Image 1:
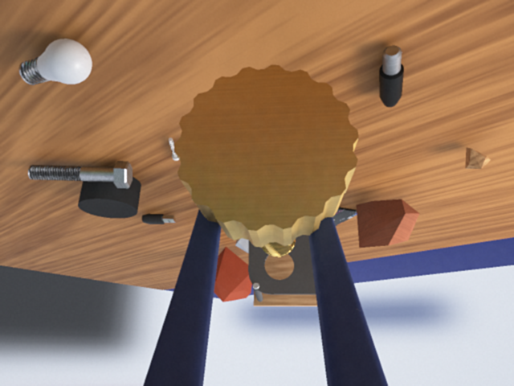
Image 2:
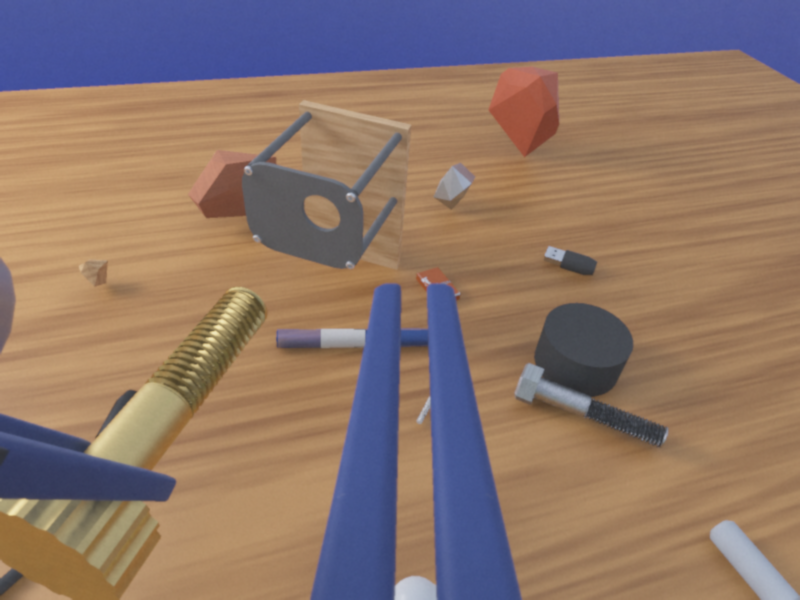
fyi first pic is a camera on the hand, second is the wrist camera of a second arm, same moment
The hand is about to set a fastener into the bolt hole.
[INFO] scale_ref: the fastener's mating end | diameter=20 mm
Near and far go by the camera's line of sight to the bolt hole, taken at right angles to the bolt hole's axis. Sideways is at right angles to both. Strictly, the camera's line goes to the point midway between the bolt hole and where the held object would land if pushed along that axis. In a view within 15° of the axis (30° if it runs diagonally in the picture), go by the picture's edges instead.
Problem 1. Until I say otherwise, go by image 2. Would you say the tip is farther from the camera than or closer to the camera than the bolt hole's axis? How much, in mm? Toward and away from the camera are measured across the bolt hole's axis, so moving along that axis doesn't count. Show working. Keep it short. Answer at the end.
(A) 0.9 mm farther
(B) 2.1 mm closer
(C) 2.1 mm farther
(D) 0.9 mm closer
Image 2: tip at (247, 305), bolt hole at (320, 213)
Image 1: tip at (277, 238), bolt hole at (279, 264)
Let g be the gap along the axis, d the offset away from image 2's camera, and s the offset to the right in image 2
s ≈ 0.1 mm
In image 2 it looks 47.9 mm out along the axis: 0.68 g + 0.73 d = 47.9
In image 1 it looks 13.5 mm out along the axis: 0.21 g + 0.85 d + 0.49 s = 13.5
Solving: g = 72.7 mm, d = -2.1 mm
Final answer: B

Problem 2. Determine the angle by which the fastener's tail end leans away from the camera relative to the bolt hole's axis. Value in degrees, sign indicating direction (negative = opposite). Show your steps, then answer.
If it were straight, the fastener would be seen about 54° from end-on
It's seen about 51° from end-on
Its tail end leans 54 - 51 = 3° closer to the camera, so its tip points farther from the camera
Final answer: -3

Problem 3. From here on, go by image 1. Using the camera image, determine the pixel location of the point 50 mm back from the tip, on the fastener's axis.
(273, 211)

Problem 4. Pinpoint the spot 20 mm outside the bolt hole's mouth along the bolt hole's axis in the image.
(279, 258)

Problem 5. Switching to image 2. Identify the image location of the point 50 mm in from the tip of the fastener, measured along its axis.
(175, 392)

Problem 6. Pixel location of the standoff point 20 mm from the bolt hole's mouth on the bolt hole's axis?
(302, 236)

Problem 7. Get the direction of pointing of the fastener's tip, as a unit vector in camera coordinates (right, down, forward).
[0.31, -0.60, 0.74]

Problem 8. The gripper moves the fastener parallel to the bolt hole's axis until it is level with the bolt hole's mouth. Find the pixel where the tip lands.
(322, 211)

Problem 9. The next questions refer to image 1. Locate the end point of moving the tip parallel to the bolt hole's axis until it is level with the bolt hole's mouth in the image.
(277, 267)
